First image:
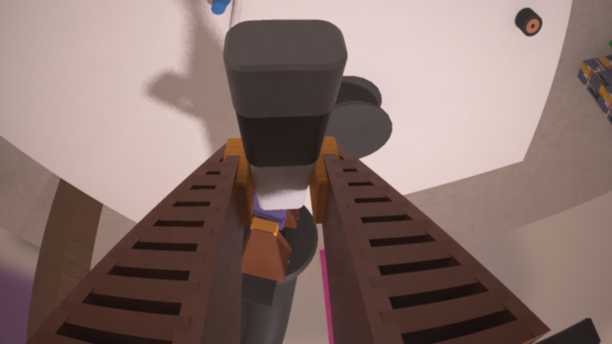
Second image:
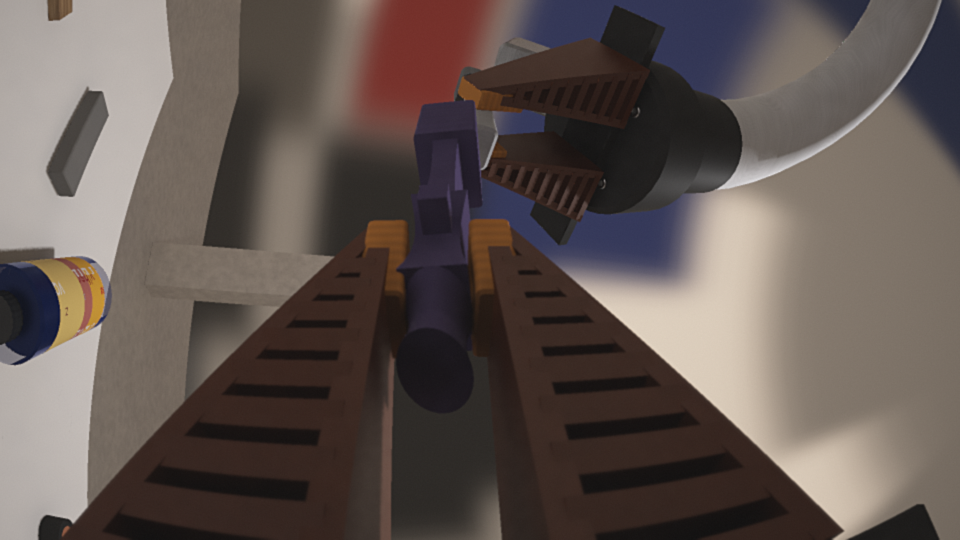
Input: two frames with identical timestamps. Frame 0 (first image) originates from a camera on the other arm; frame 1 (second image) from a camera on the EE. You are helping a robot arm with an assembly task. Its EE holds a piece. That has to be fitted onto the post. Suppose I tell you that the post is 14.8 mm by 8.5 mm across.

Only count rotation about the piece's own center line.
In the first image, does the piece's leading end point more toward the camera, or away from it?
Toward
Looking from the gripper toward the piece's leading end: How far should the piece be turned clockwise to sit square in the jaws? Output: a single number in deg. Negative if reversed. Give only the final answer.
6.7
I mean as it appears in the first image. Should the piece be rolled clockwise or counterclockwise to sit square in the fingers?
Counterclockwise
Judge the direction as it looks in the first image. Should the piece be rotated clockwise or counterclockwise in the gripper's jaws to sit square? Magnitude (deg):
Counterclockwise, 6.7°
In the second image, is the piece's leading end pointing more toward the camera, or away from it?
Away
